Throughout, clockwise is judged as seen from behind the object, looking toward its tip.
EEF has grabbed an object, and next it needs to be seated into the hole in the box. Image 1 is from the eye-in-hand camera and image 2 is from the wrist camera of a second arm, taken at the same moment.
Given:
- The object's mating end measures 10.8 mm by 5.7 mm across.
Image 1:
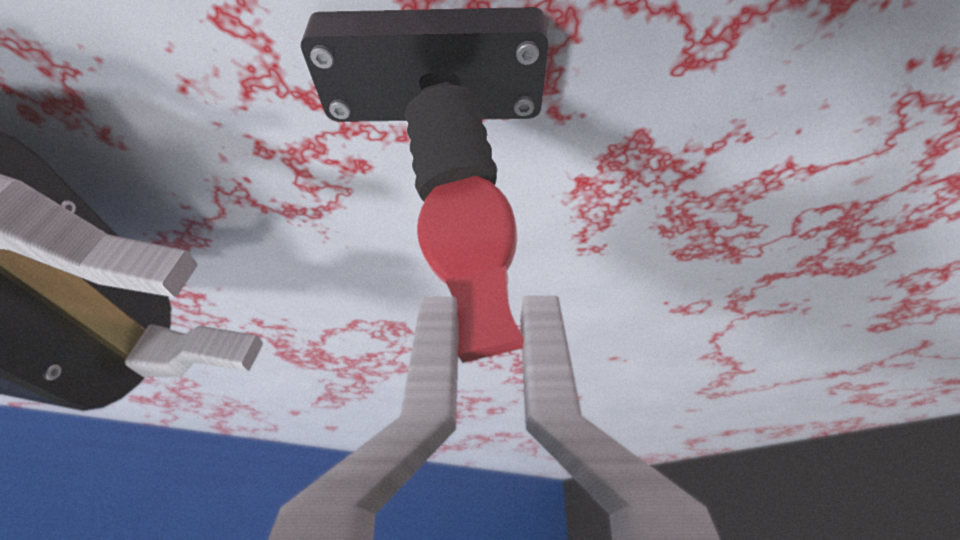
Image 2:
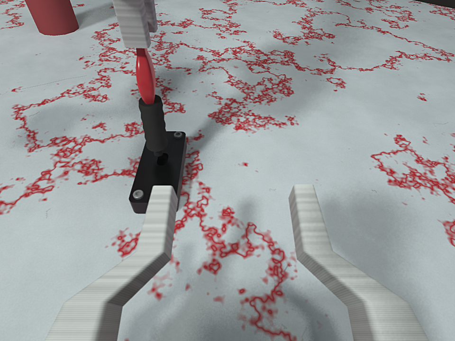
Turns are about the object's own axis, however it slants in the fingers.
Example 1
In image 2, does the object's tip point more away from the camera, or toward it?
away
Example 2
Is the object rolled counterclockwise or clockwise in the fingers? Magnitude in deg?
counterclockwise, 9 deg
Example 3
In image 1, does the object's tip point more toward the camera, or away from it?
away
